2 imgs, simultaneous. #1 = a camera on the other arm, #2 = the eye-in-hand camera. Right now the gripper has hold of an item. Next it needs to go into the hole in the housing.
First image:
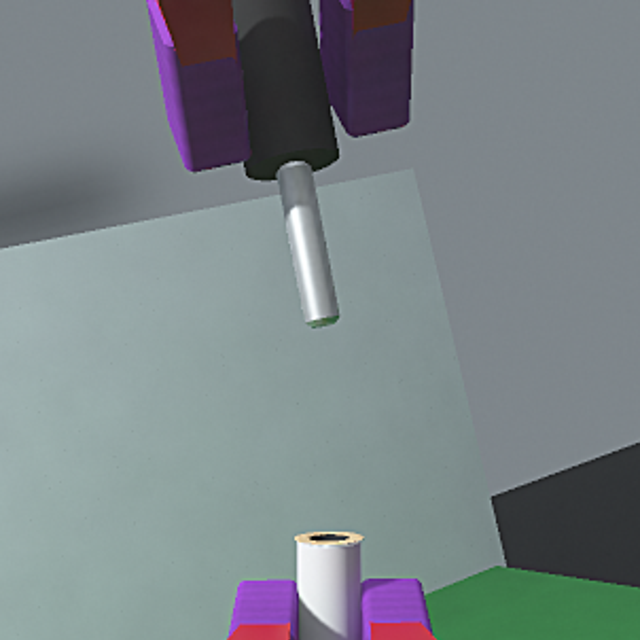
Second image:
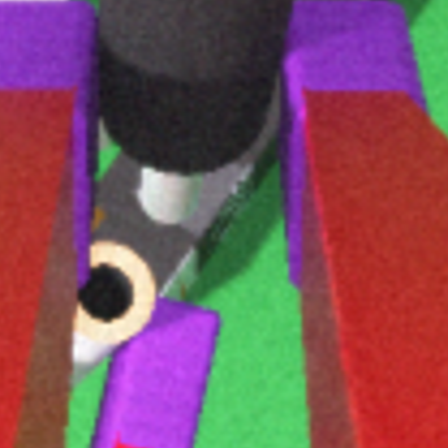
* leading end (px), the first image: (323, 325)
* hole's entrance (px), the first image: (328, 538)
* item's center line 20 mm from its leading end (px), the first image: (289, 147)
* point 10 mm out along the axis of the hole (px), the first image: (327, 451)
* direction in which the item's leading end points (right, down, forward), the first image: [0.19, 0.98, 0.07]
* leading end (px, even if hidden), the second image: (169, 199)
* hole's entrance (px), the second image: (105, 292)
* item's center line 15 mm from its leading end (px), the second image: (180, 113)
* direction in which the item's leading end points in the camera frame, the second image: [-0.05, 0.50, 0.87]
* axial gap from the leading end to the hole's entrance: 24.1 mm
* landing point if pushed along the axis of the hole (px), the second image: (106, 273)
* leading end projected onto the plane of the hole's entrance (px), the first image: (327, 535)

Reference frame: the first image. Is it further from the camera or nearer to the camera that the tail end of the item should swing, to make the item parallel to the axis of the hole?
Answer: nearer

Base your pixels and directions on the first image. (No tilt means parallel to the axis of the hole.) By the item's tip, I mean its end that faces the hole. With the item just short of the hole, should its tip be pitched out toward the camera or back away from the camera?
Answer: Back away from the camera

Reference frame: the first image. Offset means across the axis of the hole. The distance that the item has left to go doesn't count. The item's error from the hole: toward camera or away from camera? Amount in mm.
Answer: Away from camera, 1.5 mm.

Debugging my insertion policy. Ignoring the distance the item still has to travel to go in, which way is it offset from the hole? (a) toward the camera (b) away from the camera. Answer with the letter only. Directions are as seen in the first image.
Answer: b

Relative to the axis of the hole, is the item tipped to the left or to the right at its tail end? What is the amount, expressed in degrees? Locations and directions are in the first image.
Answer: left, 10°

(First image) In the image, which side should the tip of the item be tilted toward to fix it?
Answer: Left
